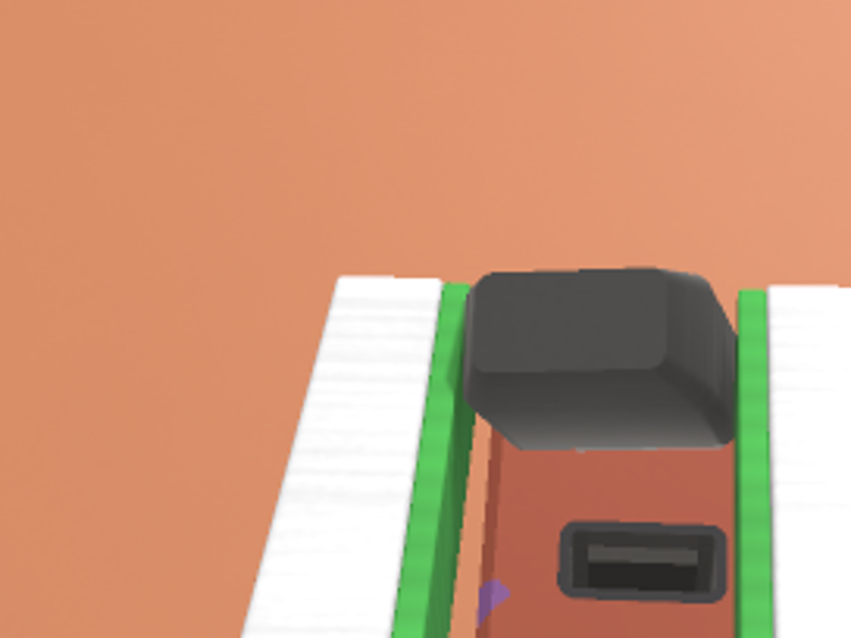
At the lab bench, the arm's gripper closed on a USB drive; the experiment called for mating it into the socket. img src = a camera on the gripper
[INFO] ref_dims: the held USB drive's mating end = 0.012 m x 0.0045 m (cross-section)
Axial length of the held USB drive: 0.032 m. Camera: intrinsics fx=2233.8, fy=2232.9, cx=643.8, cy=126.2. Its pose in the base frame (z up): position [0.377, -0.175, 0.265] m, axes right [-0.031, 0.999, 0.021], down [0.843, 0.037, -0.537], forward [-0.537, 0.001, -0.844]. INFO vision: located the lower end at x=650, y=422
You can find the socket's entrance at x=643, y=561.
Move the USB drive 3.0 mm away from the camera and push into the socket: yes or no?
No. That move goes the wrong way. Swing the USB drive's rear end 10° right and 13° away from the camera, pivoting on its lower end. Move the USB drive 3.0 mm toward the camera. Then push it straight in.

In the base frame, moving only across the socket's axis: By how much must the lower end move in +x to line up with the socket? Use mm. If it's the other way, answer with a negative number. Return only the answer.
3.0

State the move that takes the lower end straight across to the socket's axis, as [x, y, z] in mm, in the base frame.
[3.0, 0.0, 0.0]

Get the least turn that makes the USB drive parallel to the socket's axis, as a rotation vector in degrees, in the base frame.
[-10, -13, 0]

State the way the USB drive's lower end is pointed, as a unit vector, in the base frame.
[-0.23, 0.18, -0.96]

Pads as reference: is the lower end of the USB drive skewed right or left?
Right

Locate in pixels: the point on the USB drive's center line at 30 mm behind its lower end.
x=576, y=329

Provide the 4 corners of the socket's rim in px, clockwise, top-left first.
x=571, y=530, x=717, y=535, x=716, y=593, x=568, y=587

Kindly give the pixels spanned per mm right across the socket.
11.5

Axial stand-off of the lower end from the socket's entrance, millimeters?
22.0 mm
